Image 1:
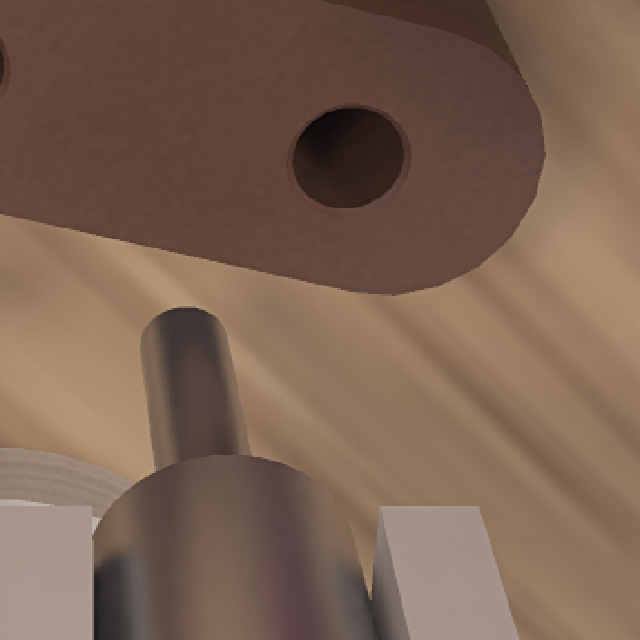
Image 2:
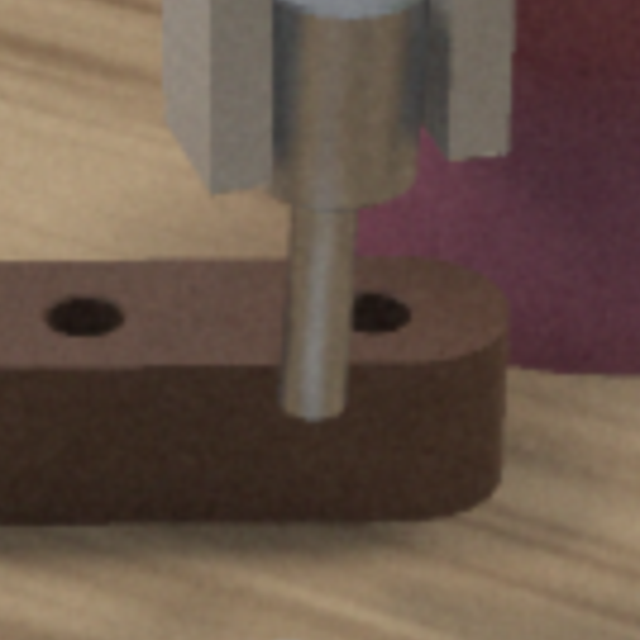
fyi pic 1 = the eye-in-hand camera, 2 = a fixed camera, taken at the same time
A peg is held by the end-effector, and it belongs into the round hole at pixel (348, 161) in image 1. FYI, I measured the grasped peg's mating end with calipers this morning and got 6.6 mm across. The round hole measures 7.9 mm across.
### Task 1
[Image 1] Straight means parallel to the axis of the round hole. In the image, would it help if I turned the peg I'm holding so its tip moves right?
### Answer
Yes
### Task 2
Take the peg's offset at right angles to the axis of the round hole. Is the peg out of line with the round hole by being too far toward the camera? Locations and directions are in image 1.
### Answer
No
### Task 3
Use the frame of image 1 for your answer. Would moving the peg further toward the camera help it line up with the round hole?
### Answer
Yes
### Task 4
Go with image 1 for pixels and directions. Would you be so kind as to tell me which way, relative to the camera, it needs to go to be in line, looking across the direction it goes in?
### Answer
Toward the camera
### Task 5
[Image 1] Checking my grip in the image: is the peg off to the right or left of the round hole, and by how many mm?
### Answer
Left, 13.9 mm
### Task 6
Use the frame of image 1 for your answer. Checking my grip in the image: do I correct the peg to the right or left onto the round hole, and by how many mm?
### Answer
Right, 13.9 mm
